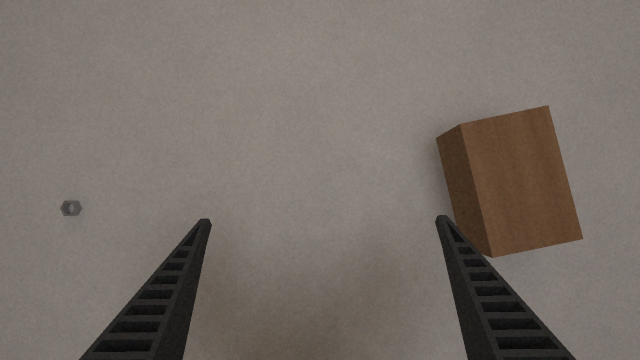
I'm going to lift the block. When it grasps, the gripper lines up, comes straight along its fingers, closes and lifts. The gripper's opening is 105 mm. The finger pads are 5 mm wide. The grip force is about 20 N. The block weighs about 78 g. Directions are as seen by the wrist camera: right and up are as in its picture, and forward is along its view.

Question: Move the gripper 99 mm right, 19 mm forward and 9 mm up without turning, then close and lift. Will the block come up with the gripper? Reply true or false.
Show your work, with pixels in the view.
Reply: Open fingertips: (411, 200) and (615, 197)
Their height above the table: 36 mm
Way in: clear.
The fingers overlap it by 7 mm from their tips.
Width at the pads: 47 mm
Once gripped, the pads press on it about 10° from head-on.
Weight: about 78 g
Center of mass: (501, 182)
The pads can hold that.
Answer: true
